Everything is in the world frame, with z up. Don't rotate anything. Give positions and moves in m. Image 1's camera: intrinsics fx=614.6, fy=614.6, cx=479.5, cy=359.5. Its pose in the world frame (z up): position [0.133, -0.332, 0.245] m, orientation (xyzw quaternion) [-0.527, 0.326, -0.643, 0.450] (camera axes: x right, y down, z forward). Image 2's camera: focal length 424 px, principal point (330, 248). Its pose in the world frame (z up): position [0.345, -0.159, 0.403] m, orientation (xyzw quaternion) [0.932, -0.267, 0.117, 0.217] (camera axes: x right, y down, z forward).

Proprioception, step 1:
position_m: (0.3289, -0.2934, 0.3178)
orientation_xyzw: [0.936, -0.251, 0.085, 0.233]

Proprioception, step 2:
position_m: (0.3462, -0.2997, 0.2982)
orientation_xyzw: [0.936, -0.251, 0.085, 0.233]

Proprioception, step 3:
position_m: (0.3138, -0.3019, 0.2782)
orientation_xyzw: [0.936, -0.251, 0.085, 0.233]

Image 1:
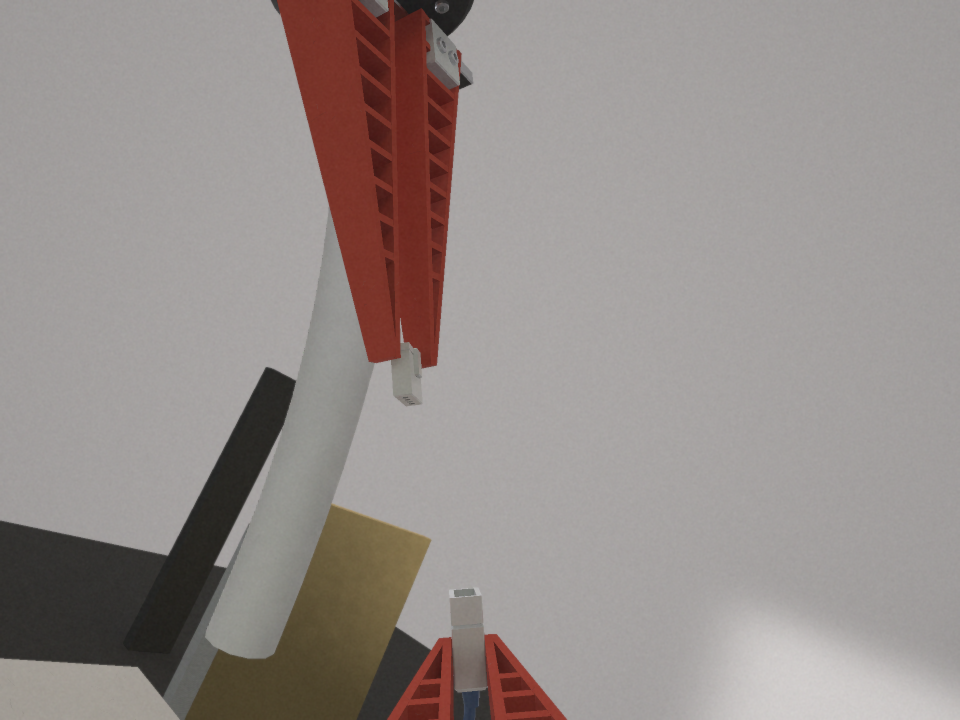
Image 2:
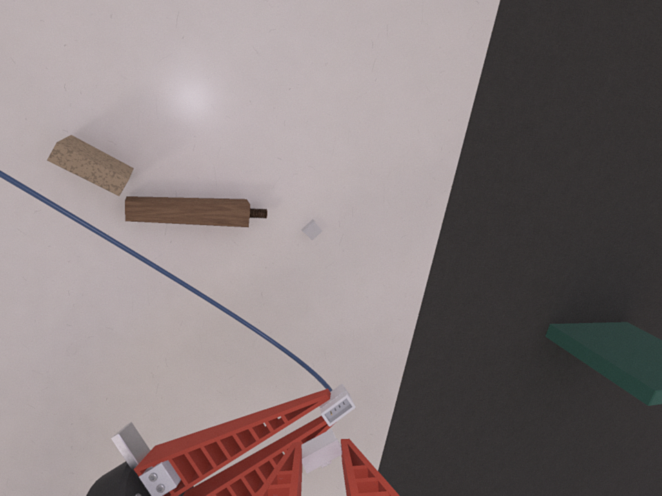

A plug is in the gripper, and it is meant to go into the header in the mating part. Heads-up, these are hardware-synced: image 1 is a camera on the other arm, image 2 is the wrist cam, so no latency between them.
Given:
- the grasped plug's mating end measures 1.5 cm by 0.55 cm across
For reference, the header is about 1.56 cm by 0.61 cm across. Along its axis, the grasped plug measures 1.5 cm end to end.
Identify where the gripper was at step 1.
(0.3289, -0.2934, 0.3178)

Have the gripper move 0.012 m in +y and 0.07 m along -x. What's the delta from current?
(-0.0700, 0.0120, 0.0000)

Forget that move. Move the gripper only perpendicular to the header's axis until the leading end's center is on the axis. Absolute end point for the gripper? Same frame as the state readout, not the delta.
(0.3231, -0.3136, 0.2841)

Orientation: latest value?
[0.936, -0.251, 0.085, 0.233]
